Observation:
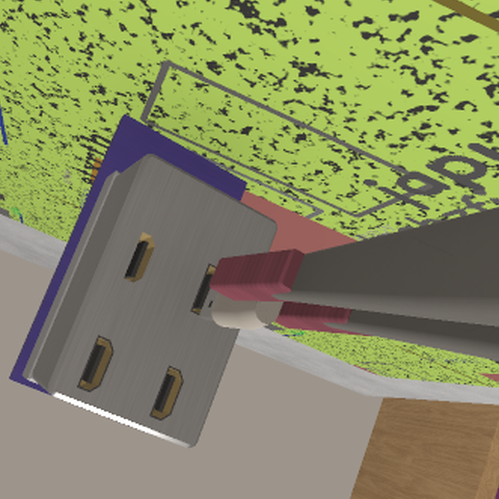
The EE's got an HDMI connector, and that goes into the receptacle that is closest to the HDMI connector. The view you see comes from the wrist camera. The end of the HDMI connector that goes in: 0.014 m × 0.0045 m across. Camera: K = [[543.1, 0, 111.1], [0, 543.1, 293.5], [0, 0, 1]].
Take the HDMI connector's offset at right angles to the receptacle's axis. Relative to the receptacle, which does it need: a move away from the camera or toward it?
away

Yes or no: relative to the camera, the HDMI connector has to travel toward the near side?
No

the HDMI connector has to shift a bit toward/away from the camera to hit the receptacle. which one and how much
away, 1.6 mm

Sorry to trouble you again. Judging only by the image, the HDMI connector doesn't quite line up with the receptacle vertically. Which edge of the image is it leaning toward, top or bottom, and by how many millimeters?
Bottom, 1.9 mm

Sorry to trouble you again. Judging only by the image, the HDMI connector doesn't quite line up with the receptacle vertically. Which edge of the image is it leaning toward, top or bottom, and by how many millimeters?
Bottom, 1.9 mm
